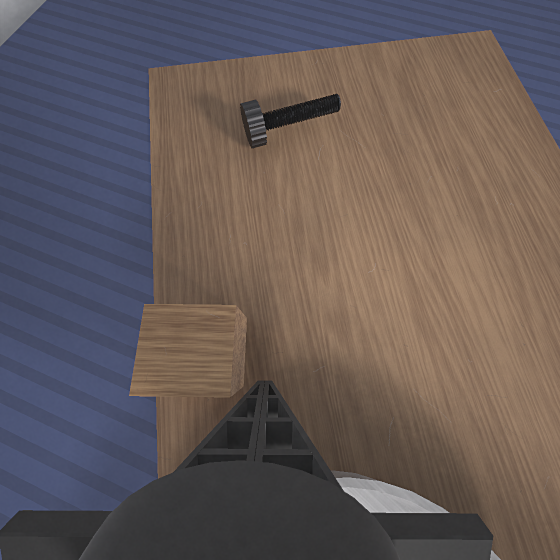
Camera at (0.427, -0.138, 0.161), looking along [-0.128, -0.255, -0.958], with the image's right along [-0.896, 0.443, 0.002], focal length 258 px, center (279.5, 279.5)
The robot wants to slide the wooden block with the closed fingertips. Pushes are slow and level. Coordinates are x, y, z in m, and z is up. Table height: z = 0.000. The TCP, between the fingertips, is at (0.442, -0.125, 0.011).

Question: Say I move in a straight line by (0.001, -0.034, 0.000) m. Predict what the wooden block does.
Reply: It slides, and turns counterclockwise by about 25° (seen from above).
